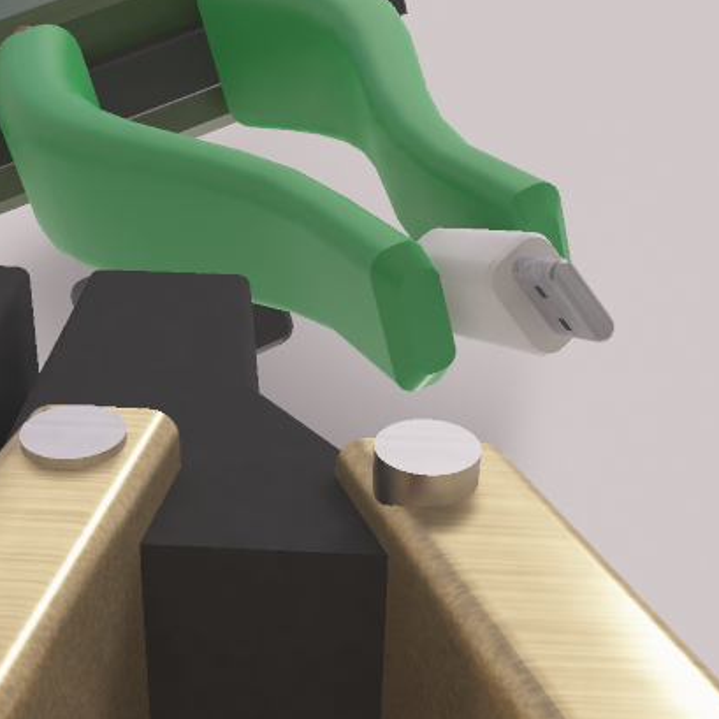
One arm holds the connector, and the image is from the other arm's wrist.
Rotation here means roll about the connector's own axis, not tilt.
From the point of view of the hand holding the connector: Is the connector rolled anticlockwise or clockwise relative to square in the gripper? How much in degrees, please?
18° clockwise

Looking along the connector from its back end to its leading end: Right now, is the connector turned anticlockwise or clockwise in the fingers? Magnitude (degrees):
18° clockwise
